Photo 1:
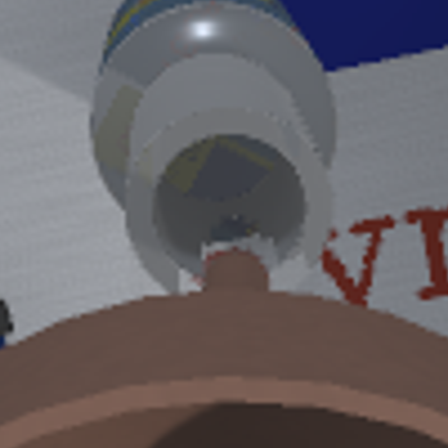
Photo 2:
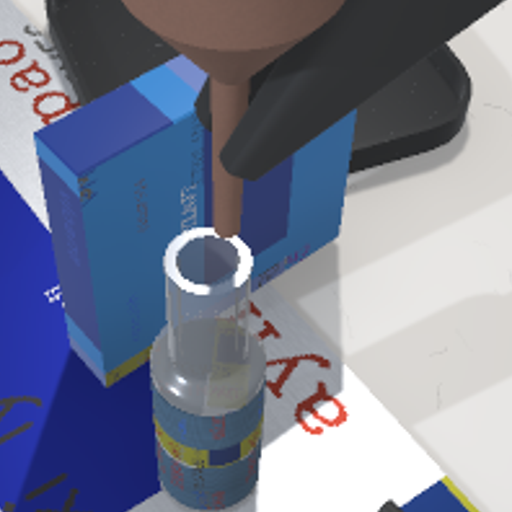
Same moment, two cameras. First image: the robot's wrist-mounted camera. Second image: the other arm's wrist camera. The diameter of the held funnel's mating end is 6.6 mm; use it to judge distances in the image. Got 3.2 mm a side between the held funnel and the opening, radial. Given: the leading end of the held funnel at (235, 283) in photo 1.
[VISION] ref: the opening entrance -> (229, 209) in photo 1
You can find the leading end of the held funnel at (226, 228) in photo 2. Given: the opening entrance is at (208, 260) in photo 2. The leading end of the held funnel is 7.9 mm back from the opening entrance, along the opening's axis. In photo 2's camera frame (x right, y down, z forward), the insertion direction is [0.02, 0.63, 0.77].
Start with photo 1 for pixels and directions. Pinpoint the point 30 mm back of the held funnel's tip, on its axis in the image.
(235, 416)
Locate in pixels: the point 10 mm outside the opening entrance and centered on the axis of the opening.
(235, 240)
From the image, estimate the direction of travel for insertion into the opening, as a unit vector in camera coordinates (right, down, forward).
[-0.05, -0.23, 0.97]
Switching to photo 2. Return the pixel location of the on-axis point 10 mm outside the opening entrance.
(207, 228)
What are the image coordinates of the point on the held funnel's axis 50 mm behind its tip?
(231, 38)
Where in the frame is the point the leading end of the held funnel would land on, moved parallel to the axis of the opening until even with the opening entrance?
(226, 253)
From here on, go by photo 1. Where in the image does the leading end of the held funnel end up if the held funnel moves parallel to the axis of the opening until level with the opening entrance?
(231, 256)
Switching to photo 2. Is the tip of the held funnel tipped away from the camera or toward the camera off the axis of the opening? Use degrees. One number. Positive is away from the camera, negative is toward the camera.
3
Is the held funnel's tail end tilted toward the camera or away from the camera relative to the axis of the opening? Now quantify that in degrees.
Toward, 3°
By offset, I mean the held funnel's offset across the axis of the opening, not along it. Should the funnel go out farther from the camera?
No
